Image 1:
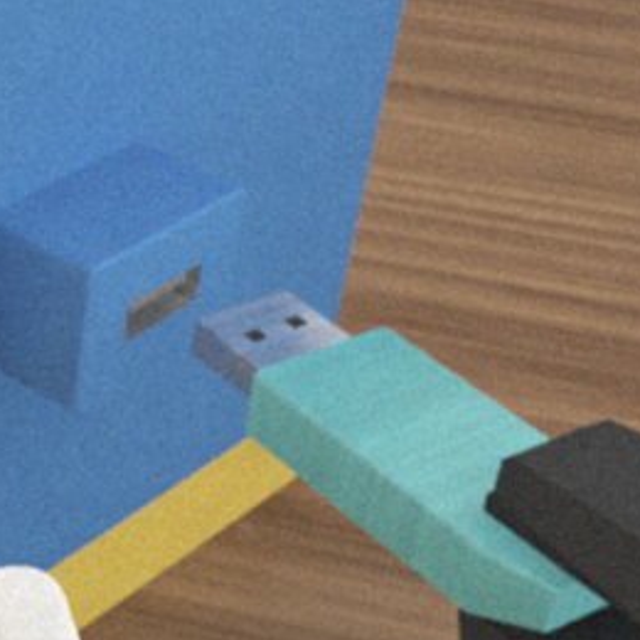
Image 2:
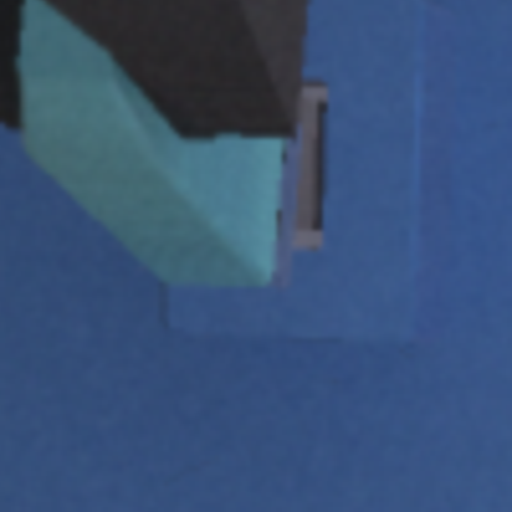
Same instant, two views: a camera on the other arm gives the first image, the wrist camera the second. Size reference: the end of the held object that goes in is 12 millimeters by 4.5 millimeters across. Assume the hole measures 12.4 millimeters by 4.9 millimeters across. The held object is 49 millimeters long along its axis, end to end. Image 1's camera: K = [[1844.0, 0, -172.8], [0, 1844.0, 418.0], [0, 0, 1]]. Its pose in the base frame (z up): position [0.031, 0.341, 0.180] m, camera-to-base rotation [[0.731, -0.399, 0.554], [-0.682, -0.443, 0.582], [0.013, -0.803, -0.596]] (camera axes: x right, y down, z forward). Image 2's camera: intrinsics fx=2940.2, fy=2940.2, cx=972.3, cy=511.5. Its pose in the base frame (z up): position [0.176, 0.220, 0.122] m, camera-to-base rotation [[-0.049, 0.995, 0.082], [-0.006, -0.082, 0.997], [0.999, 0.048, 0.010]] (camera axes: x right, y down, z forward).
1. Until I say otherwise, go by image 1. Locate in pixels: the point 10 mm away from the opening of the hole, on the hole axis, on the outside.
[239, 341]

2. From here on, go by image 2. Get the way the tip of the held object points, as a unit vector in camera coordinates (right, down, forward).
[-0.03, 0.16, 0.99]

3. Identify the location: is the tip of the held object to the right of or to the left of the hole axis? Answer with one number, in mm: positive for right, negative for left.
0

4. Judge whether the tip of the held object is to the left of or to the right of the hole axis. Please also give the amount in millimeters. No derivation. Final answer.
0 mm

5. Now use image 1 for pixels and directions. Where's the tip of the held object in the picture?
[236, 320]

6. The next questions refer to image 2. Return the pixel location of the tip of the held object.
[265, 204]

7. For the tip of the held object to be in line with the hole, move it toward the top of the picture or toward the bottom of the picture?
Up

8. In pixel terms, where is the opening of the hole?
[291, 163]

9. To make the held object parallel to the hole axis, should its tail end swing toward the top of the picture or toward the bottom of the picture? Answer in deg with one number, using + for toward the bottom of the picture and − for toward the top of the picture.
14

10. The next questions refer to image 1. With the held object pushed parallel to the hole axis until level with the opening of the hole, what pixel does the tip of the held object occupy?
[181, 292]

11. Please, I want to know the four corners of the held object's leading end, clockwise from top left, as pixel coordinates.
[194, 317], [284, 287], [277, 323], [188, 353]

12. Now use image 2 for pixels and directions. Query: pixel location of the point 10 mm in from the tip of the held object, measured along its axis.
[233, 166]

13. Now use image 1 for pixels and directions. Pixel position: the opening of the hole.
[163, 302]

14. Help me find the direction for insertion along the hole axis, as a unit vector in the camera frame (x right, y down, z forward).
[-0.68, -0.44, 0.58]

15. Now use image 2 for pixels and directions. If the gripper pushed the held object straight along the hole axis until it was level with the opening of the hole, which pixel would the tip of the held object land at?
[288, 207]

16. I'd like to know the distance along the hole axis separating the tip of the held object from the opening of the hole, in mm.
7 mm

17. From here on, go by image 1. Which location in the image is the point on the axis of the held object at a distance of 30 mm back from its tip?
[443, 474]

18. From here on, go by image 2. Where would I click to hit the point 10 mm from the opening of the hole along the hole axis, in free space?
[259, 158]

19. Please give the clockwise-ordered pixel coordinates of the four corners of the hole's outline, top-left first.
[260, 76], [327, 79], [322, 250], [255, 246]

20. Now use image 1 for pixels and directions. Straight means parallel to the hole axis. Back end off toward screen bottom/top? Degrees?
Toward screen bottom, 8°

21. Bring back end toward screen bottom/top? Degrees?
Toward screen top, 8°

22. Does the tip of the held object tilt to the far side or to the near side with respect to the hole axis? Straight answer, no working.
Far side

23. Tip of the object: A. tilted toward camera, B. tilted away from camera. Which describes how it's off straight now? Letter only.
B

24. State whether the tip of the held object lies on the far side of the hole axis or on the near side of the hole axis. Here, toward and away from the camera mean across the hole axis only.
Far side

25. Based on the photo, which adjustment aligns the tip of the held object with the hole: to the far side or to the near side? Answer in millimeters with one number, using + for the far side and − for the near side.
-3
